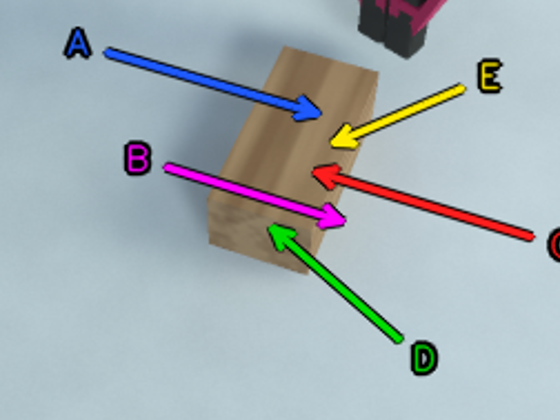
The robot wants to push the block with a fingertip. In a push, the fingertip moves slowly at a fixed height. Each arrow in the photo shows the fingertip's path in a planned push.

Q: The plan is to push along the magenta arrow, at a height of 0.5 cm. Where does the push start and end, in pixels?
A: From (167, 167) to (340, 221)

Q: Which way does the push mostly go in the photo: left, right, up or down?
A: right

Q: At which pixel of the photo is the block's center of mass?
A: (295, 156)

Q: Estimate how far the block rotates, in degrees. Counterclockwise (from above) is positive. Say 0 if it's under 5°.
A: 61
